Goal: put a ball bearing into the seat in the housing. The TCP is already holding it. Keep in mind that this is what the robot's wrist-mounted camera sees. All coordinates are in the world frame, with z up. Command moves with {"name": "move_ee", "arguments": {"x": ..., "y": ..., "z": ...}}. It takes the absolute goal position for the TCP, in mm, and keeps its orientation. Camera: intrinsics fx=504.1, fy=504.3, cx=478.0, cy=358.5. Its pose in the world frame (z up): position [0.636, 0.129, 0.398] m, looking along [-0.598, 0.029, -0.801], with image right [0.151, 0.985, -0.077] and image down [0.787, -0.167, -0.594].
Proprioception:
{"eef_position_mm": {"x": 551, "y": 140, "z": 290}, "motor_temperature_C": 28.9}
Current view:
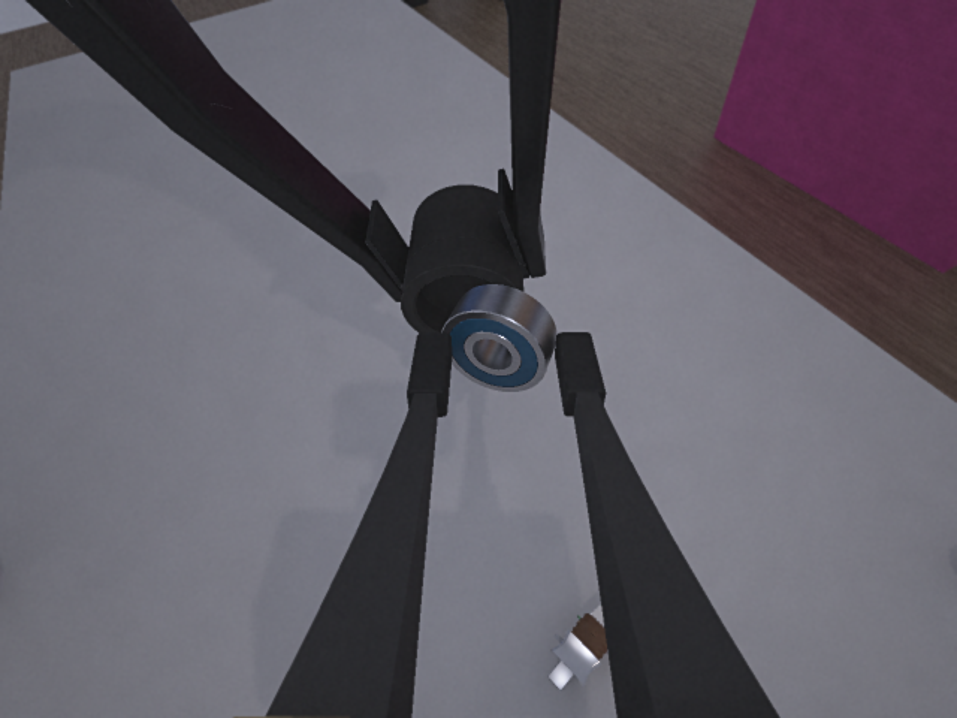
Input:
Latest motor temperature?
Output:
28.9 C
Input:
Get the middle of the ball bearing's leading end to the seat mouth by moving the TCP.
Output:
{"name": "move_ee", "arguments": {"x": 532, "y": 129, "z": 279}}
